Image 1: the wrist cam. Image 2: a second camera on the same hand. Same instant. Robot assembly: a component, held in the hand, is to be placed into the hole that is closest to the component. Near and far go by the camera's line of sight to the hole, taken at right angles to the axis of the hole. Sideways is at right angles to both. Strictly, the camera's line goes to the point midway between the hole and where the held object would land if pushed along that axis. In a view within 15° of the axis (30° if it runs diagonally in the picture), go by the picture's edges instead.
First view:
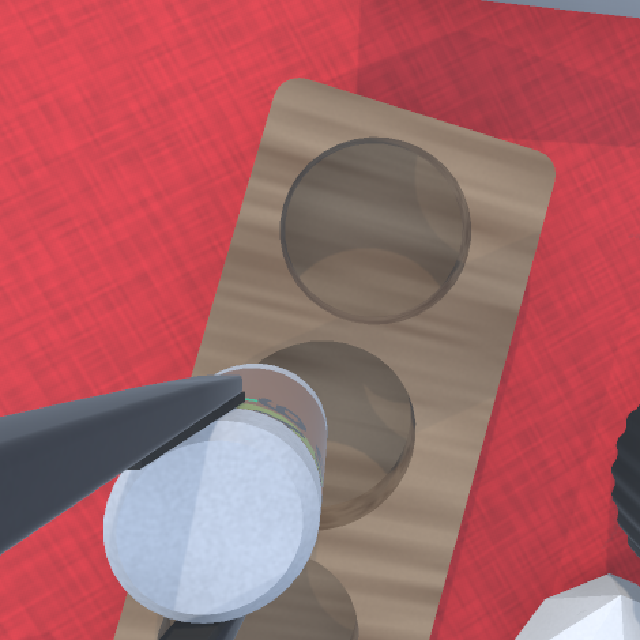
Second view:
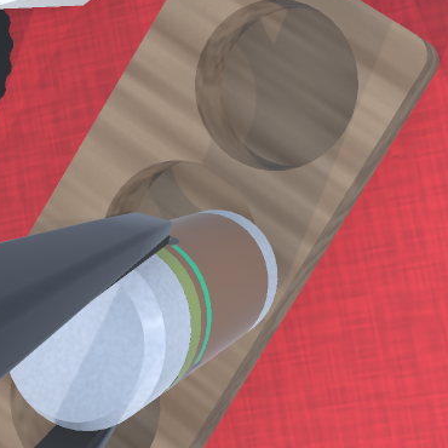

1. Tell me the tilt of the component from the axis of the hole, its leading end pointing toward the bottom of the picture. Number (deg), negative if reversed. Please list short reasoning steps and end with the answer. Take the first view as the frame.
Leading end at (253, 432)
30 mm back along its center line: (230, 485)
If it were straight, that would be at (230, 485)
The difference has a component of 0.0 px toward the bottom of the picture
At about 6.91 px/mm, that's 0.0 / 6.91 = 0.0 mm
Its rear end leans asin(0.0 / 30) = 0° that way
=> 0
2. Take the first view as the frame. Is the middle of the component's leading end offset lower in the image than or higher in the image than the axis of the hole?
Higher
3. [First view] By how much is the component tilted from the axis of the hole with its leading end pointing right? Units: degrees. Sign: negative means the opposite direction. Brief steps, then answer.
Leading end at (253, 432)
30 mm back along its center line: (230, 485)
If it were straight, that would be at (230, 485)
The difference has a component of 0.0 px left
At about 7.4 px/mm, that's 0.0 / 7.4 = 0.0 mm
Its rear end leans asin(0.0 / 30) = 0° that way
=> 0
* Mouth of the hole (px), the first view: (319, 435)
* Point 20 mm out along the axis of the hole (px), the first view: (315, 467)
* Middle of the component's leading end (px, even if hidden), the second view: (221, 272)
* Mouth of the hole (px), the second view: (177, 245)
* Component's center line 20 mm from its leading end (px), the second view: (170, 296)
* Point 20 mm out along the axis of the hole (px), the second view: (122, 264)
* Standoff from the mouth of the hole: 1.5 mm
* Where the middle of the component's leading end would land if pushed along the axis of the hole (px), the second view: (224, 270)
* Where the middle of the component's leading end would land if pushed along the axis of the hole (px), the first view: (254, 430)
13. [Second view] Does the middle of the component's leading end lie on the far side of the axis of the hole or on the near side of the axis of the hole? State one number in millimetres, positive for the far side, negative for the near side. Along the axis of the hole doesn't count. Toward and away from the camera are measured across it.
-7.8
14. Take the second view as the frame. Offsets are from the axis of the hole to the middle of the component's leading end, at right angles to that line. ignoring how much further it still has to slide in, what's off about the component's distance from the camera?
it's too close
